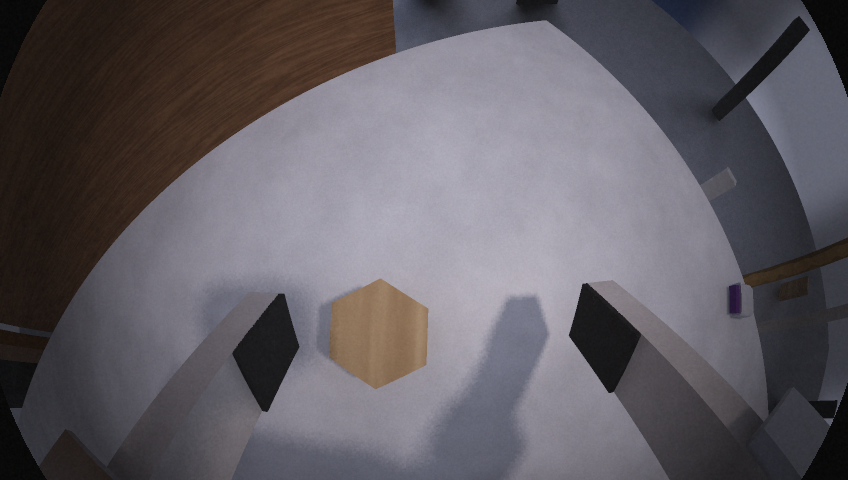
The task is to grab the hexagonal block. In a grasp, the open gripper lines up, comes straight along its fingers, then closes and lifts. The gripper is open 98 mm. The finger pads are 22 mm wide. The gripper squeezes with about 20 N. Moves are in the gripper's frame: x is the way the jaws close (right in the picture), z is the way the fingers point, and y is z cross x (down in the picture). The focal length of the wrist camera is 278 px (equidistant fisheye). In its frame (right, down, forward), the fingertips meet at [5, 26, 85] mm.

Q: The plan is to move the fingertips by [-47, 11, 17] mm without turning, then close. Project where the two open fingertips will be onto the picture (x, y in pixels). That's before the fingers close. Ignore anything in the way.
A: [224, 313] and [439, 320]

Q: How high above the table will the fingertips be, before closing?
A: 12 mm

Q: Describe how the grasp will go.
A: It's held firmly, and lifts cleanly.
